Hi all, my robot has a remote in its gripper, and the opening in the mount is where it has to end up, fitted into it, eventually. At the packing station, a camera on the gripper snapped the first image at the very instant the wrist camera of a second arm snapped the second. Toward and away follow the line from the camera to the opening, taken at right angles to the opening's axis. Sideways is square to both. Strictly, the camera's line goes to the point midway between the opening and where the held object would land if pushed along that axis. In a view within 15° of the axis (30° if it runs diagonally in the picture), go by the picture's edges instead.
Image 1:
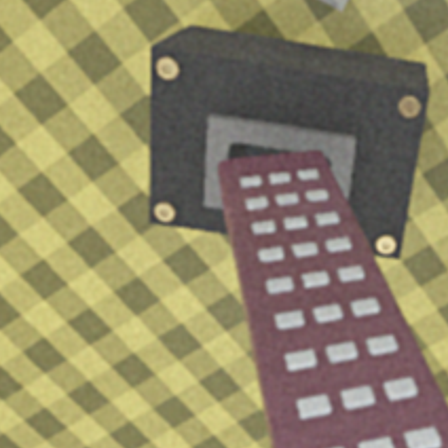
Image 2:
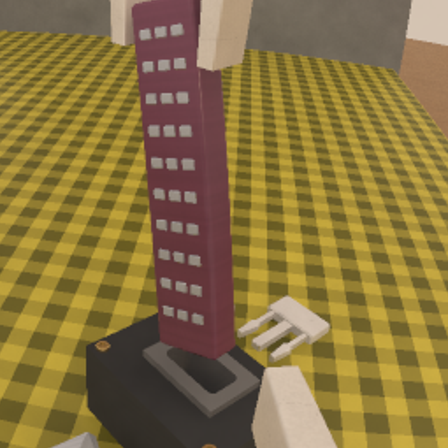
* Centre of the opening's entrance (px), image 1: [278, 173]
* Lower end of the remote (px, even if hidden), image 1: [272, 175]
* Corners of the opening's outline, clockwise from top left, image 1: [228, 140], [332, 156], [326, 205], [225, 190]
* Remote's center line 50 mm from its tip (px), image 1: [304, 270]
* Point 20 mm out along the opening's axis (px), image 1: [267, 197]
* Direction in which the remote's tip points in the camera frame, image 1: [-0.29, -0.53, 0.80]
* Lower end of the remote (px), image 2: [197, 346]
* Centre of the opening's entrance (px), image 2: [201, 365]
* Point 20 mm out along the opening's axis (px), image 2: [206, 331]
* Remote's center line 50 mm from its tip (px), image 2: [190, 229]
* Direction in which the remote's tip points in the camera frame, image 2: [0.10, 0.97, 0.21]
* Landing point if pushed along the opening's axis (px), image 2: [193, 369]
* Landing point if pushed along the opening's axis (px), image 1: [279, 160]
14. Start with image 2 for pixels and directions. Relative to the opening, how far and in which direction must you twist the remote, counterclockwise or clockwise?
Twist it 9.4° clockwise.
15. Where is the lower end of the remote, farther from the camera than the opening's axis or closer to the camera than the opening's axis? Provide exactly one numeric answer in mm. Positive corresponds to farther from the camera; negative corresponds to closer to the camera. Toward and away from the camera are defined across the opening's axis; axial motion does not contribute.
-3.2
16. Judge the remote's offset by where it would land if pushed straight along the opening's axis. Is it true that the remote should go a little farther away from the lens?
Yes
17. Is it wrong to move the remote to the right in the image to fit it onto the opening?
No
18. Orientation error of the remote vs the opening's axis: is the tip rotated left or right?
Right
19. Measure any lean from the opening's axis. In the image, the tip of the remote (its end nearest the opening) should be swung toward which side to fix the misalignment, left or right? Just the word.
left
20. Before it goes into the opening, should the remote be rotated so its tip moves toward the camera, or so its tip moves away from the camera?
It should be rotated so its tip moves away from the camera.
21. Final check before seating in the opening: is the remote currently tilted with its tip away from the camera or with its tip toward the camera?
It is tilted with its tip 15.7° toward the camera.
